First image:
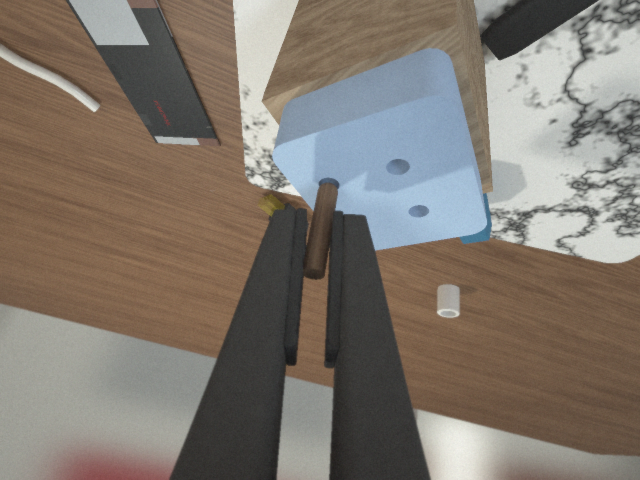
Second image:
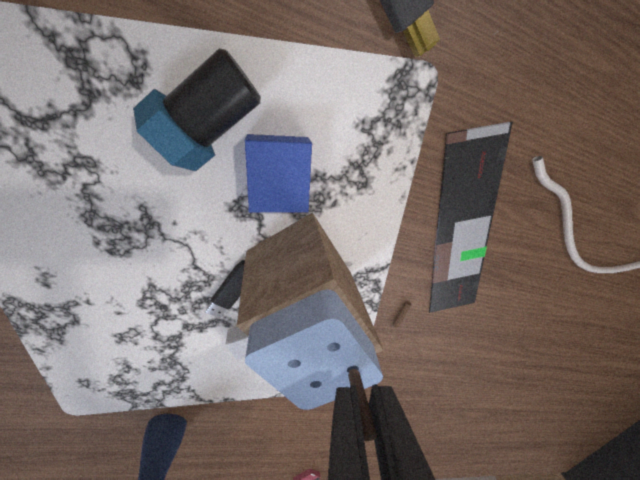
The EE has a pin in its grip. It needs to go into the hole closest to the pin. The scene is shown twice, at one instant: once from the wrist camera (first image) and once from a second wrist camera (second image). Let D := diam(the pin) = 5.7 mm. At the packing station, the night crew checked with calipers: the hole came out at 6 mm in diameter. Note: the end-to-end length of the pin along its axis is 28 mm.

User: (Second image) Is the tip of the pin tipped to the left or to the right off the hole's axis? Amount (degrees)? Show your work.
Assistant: Tip at (352, 369)
20 mm back along its center line: (364, 414)
If it were straight, that would be at (362, 414)
The difference has a component of 2.0 px to the right
At about 2.44 px/mm, that's 2.0 / 2.44 = 0.8 mm
Its back end leans asin(0.8 / 20) = 2° that way, so its tip points to the left
Answer: Left, 2°
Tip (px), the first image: (329, 185)
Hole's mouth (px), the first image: (329, 184)
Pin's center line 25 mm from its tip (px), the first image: (315, 261)
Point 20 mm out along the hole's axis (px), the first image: (321, 244)
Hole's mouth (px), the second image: (352, 369)
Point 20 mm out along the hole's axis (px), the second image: (362, 414)
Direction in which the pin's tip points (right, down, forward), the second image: [-0.13, -0.52, 0.84]
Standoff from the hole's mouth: 0.2 mm
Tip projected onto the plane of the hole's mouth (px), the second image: (352, 369)
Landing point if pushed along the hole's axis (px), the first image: (329, 184)
